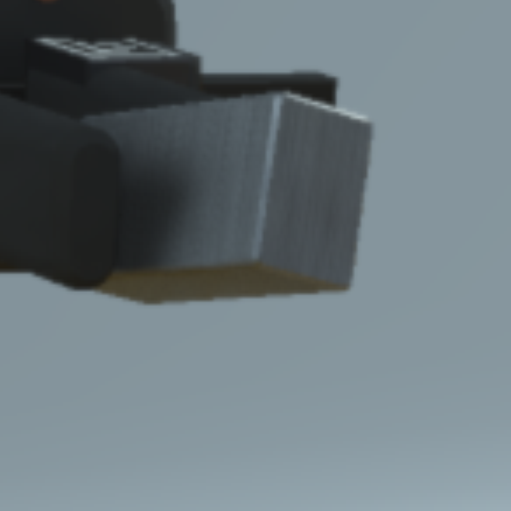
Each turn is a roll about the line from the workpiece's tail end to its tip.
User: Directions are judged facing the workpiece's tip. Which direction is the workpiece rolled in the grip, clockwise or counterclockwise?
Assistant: clockwise
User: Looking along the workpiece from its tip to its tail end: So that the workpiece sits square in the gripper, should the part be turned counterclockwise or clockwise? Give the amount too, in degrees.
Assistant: counterclockwise, 16 degrees
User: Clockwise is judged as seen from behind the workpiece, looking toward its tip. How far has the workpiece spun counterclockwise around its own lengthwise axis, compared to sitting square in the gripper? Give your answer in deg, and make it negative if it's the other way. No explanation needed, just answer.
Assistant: 16
